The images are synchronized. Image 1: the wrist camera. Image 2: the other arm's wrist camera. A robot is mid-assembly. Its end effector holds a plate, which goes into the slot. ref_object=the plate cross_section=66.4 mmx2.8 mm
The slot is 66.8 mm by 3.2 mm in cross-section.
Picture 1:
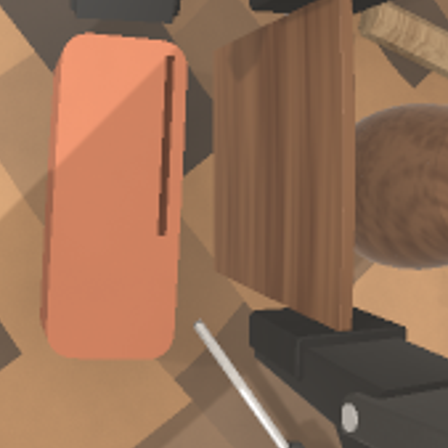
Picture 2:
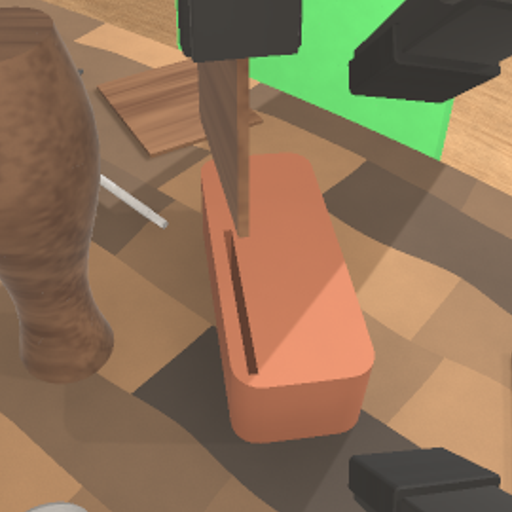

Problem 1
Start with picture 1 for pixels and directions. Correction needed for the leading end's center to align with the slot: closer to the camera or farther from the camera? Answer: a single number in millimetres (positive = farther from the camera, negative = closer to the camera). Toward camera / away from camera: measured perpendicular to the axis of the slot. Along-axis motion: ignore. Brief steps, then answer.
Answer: Picture 1: leading end at (217, 160), slot at (166, 144)
Picture 2: leading end at (221, 169), slot at (239, 295)
Let g be the gap along the axis, d the offset away from picture 1's camera, and s the offset downward in picture 1
s ≈ 9.9 mm
In picture 1 it looks 12.9 mm out along the axis: 0.26 g + 0.96 d - 0.07 s = 12.9
In picture 2 it looks 38.0 mm out along the axis: 0.67 g - 0.34 d + 0.66 s = 38.0
Solving: g = 47.6 mm, d = 1.3 mm
Answer: -1.3

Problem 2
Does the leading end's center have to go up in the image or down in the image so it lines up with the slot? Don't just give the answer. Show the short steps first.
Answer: Leading end at (217, 160), slot at (166, 144)
Gap along the axis ≈ 47.7 mm
Pushed straight in, it lands at (177, 169)
Its miss has a component of 27.1 px down in the image
Scale that way ≈ 2.73 px/mm
Offset = 27.1 / 2.73 = 9.9 mm
Answer: up

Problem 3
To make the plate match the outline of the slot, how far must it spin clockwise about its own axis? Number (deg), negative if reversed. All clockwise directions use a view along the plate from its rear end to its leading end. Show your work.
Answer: Across its leading end, its midline runs from (217, 51) to (217, 269)
Matched to the slot, that would run from (223, 52) to (210, 269)
So it's rolled about 4° counterclockwise
Answer: +4

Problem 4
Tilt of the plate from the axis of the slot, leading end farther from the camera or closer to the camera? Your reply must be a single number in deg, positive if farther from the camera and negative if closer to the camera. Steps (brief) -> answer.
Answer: Leading end at (217, 160)
50 mm back along its center line: (283, 160)
If it were straight, that would be at (284, 146)
The difference has a component of 4.1 px closer to the camera
At about 3.88 px/mm, that's 4.1 / 3.88 = 1.1 mm
Its rear end leans asin(1.1 / 50) = 1° that way, so its leading end points farther from the camera
Answer: +1
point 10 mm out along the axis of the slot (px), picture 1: (173, 141)
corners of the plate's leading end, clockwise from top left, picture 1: (212, 51), (221, 51), (221, 269), (212, 270)
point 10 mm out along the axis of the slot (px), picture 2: (239, 275)
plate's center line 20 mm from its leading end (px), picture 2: (219, 112)
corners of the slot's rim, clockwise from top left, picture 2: (223, 230), (231, 229), (258, 374), (248, 375)
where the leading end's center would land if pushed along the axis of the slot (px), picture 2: (223, 278)
